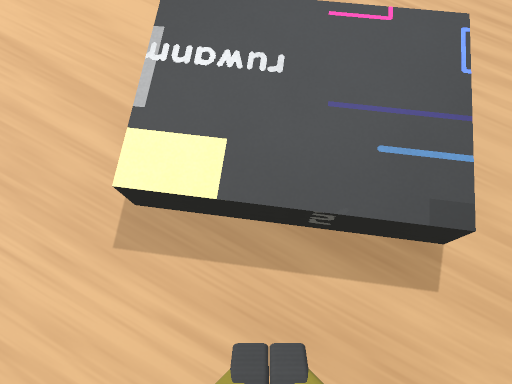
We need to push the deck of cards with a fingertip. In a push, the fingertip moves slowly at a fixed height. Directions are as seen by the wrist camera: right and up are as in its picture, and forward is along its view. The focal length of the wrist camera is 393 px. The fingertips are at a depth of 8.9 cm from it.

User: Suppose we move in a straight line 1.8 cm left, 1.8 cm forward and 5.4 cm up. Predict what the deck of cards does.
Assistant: It slides, and turns clockwise by about 25° (seen from above).
